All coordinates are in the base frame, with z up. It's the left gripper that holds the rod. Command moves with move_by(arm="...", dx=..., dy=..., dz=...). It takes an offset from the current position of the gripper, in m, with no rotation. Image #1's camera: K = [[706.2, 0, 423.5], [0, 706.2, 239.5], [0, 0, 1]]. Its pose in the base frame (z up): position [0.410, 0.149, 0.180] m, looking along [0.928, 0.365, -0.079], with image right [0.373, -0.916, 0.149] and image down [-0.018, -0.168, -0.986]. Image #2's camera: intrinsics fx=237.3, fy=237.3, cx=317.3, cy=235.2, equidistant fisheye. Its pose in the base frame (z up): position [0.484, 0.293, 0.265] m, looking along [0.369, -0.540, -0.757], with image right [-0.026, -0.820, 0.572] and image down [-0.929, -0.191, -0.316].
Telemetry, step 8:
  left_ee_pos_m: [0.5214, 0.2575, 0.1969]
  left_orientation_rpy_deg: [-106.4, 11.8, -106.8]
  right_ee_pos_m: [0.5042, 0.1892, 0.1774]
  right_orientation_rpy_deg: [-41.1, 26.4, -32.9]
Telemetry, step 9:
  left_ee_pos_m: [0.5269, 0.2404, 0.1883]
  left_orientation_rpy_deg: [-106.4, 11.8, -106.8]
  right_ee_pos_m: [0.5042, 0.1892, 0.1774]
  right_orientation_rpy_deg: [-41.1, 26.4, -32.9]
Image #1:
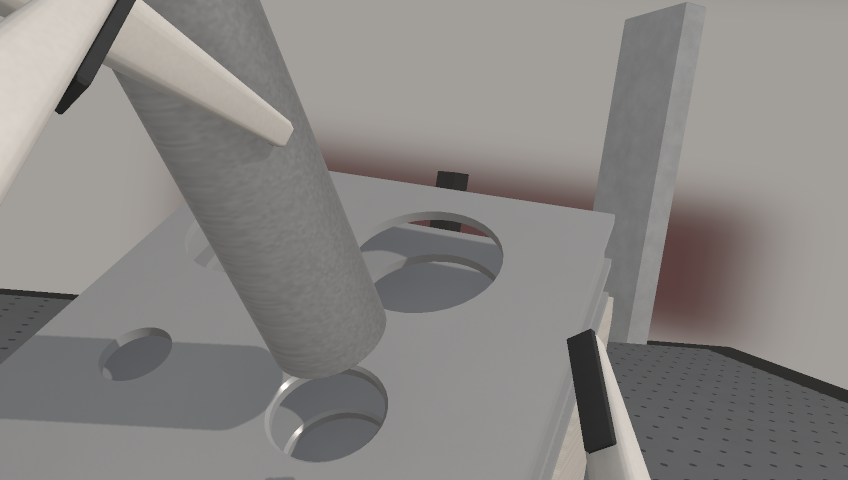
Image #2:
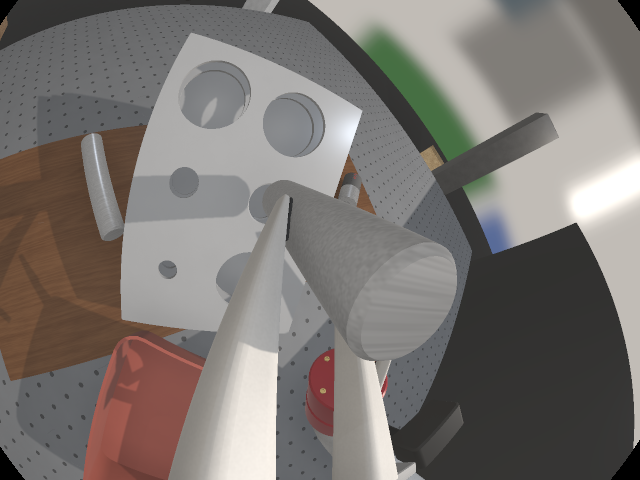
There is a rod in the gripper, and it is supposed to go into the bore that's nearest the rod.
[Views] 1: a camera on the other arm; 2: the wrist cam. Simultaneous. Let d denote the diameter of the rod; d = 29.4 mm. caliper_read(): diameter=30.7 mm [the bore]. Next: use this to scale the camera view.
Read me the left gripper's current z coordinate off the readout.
0.1883 m

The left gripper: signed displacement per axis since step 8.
[0.0055, -0.0171, -0.0086]

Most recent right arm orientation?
[-41.1, 26.4, -32.9]
